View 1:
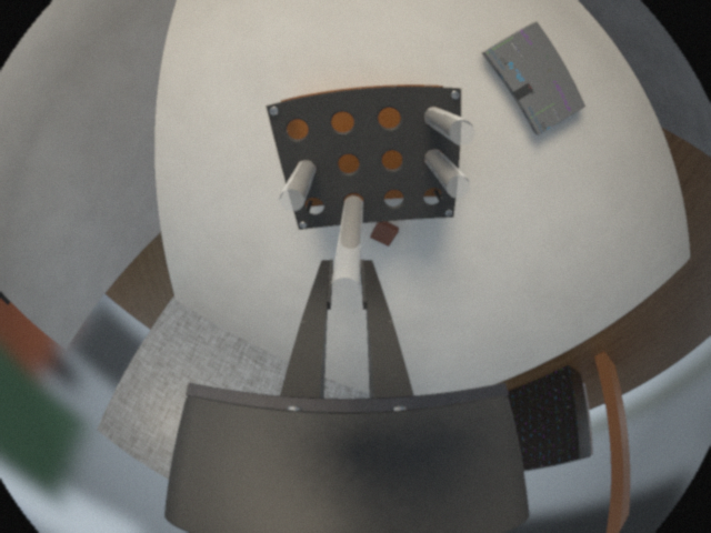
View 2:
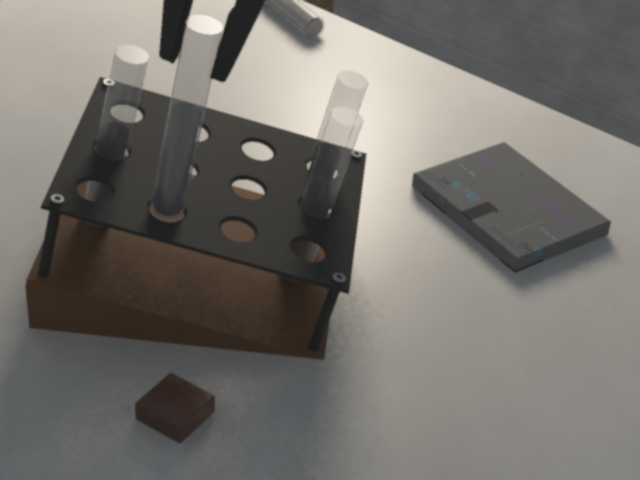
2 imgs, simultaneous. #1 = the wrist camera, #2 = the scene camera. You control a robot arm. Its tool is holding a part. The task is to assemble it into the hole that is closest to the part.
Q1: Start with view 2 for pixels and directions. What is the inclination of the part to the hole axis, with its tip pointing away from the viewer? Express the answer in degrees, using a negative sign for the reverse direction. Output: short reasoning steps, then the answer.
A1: Tip at (166, 209)
50 mm back along its center line: (186, 113)
If it were straight, that would be at (190, 116)
The difference has a component of 1.2 px away from the viewer
At about 1.34 px/mm, that's 1.2 / 1.34 = 0.9 mm
Its back end leans asin(0.9 / 50) = 1° that way, so its tip points toward the viewer
Final answer: -1
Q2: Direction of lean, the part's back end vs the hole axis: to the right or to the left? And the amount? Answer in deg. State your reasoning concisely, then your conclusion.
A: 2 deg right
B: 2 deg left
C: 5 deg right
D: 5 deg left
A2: Tip at (166, 209)
50 mm back along its center line: (186, 113)
If it were straight, that would be at (190, 116)
The difference has a component of 5.1 px to the left
At about 2.45 px/mm, that's 5.1 / 2.45 = 2.1 mm
Its back end leans asin(2.1 / 50) = 2° that way, so its tip points to the right
Final answer: B
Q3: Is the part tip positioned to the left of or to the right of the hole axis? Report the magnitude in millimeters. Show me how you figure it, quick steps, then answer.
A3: Tip at (166, 209), hole at (167, 209)
Gap along the axis ≈ 0.4 mm
Pushed straight in, it lands at (166, 210)
Its miss has a component of 0.2 px to the left
Scale that way ≈ 2.32 px/mm
Offset = 0.2 / 2.32 = 0.1 mm
Final answer: left, 0.1 mm
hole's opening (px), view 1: (353, 202)
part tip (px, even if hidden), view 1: (353, 203)
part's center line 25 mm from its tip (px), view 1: (352, 219)
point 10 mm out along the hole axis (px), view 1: (353, 208)
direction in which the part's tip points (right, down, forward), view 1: [0.07, -0.68, 0.73]
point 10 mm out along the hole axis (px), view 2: (171, 191)
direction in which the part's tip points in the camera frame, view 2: [-0.23, 0.77, 0.59]
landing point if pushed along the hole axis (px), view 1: (353, 203)
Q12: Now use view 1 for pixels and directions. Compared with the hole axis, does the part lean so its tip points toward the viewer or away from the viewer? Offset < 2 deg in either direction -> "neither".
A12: neither
